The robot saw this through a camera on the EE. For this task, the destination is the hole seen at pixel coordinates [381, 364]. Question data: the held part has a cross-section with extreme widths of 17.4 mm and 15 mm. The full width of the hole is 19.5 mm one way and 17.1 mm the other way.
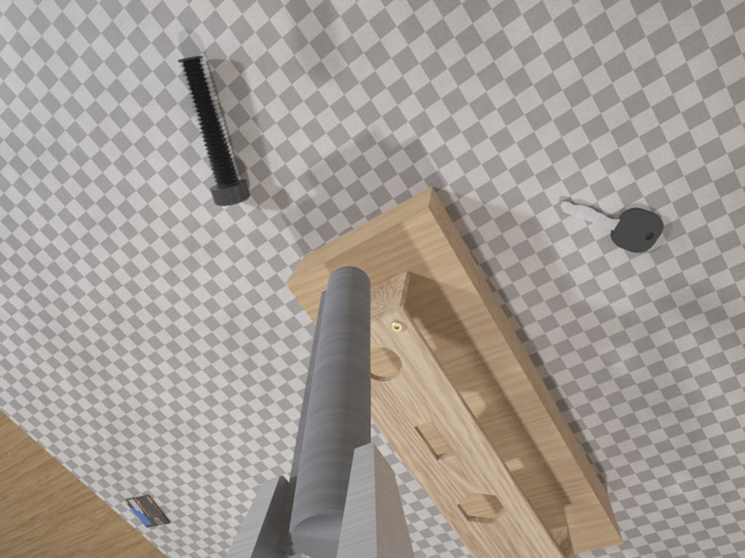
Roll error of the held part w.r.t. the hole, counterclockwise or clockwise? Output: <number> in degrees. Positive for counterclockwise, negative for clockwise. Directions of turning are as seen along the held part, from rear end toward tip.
-5

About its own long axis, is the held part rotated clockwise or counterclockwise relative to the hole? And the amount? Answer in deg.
5° clockwise
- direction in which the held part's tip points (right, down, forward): [0.00, -0.48, 0.88]
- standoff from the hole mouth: 12.3 mm
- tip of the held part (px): [349, 284]

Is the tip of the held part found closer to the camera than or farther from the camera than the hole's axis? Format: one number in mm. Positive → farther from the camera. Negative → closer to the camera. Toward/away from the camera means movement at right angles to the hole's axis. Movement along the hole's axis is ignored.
-38.2

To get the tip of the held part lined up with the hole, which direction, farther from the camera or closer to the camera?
farther
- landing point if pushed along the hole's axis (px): [355, 269]

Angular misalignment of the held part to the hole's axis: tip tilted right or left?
left

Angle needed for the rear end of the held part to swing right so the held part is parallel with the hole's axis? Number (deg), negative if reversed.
-9
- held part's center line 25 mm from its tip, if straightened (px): [332, 321]
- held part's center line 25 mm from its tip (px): [346, 324]
